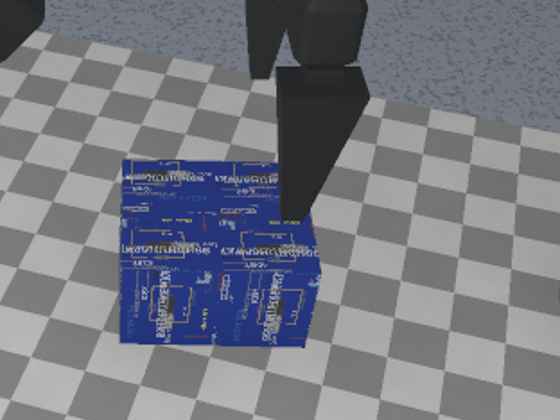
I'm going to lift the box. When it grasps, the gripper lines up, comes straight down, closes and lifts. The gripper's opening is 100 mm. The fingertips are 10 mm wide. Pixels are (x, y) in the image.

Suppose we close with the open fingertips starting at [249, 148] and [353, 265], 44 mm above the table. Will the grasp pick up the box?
No.
